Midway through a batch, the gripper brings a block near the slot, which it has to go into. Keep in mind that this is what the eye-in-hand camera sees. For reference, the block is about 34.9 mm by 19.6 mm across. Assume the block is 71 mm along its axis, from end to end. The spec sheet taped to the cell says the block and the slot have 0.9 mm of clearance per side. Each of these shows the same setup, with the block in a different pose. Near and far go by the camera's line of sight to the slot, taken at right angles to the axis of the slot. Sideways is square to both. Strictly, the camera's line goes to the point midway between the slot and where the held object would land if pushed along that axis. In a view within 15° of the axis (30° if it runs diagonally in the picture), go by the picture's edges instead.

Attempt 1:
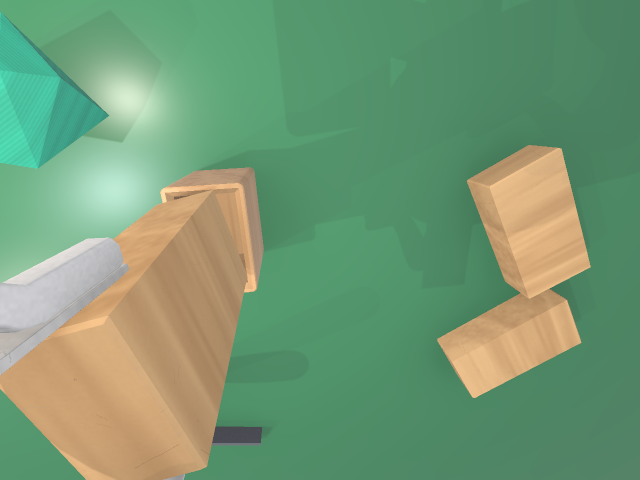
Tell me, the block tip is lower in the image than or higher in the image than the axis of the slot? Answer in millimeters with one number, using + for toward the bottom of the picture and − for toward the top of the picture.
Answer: -2

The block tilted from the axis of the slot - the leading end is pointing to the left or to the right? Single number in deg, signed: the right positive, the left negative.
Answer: -0.2

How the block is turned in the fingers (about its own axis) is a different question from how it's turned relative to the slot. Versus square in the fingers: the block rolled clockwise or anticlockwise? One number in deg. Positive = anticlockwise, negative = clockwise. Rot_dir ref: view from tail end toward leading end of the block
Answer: 11.3

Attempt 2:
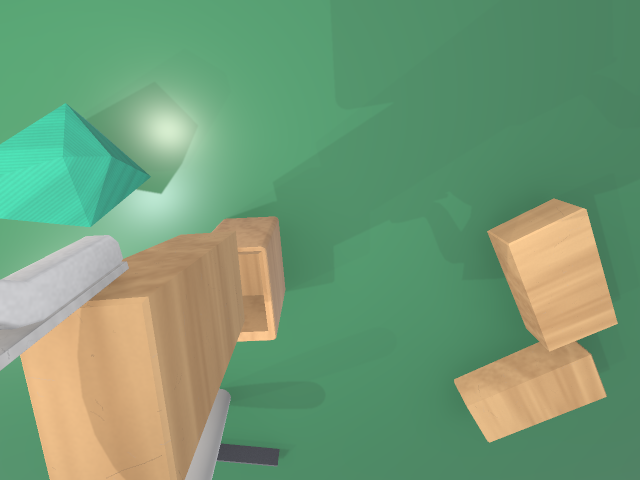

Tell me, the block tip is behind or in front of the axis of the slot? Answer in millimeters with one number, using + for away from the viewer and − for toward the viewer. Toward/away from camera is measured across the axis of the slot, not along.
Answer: -8

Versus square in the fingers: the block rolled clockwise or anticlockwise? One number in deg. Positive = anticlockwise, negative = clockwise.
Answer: -0.4

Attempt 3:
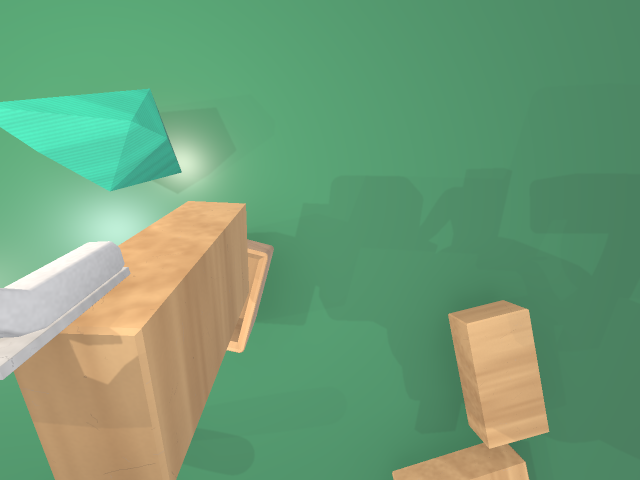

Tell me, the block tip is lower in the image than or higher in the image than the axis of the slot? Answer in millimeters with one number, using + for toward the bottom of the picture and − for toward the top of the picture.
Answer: -21

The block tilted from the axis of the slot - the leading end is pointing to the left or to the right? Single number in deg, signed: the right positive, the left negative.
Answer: 4.1

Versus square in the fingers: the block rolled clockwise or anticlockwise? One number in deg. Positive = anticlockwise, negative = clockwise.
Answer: -5.5

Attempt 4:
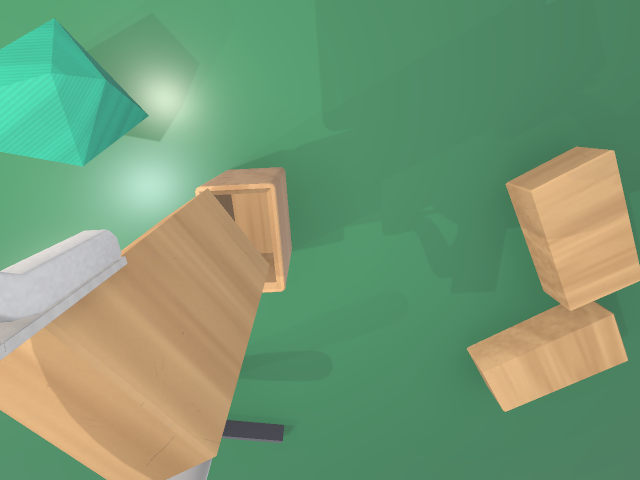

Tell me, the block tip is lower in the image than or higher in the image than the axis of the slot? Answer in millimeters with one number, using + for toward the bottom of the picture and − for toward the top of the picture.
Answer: -2

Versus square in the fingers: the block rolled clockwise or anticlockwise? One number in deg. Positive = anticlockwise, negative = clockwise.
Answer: 30.0

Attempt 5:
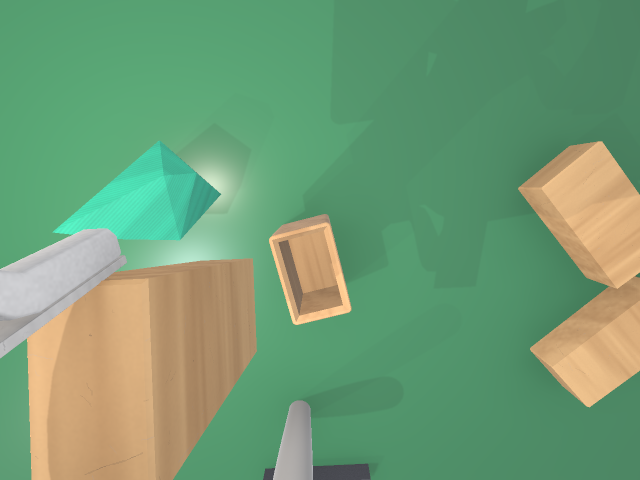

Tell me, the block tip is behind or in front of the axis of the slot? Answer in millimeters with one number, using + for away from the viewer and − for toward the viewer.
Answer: 16

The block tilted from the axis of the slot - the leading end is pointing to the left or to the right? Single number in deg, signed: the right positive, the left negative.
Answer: 5.4

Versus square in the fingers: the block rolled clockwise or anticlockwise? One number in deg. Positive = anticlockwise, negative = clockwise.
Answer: 0.2

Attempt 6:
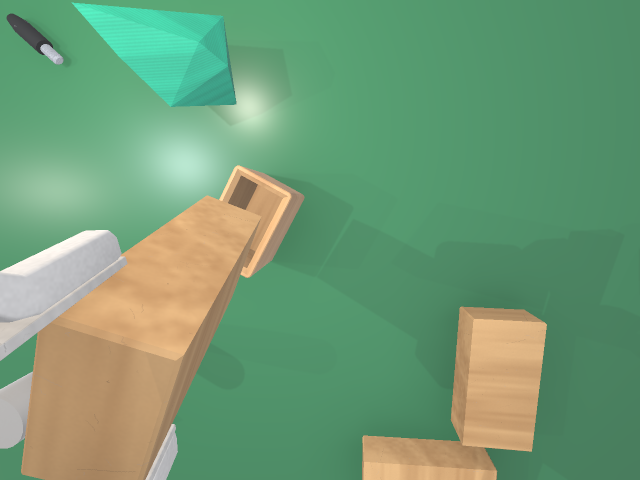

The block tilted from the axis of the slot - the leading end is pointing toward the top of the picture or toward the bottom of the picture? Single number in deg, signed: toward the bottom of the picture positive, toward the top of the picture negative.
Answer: -14.9

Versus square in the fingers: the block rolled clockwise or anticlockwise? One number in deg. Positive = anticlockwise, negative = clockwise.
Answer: -25.4

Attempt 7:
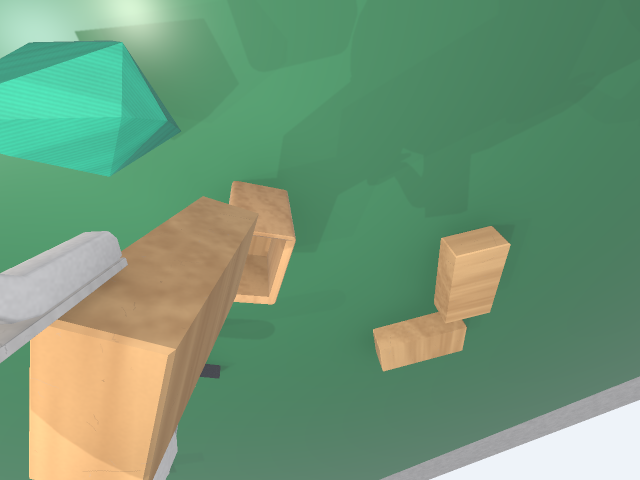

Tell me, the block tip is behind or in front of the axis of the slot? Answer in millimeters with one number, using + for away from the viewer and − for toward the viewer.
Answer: -24

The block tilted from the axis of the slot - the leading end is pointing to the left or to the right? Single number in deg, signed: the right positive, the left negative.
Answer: 11.7

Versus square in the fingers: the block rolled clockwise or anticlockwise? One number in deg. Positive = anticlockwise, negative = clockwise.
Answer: -21.2

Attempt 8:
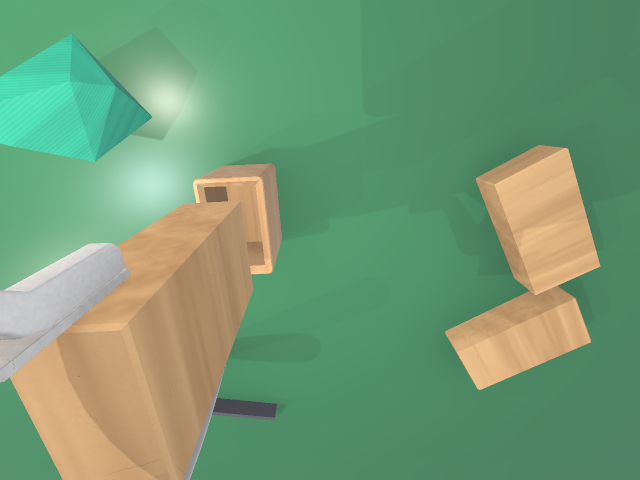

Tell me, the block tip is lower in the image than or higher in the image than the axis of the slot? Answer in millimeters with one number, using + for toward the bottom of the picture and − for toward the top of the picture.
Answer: 0

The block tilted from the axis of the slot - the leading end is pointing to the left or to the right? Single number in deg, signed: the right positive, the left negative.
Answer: 0.0

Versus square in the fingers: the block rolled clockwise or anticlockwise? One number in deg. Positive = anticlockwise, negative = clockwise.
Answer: 0.0
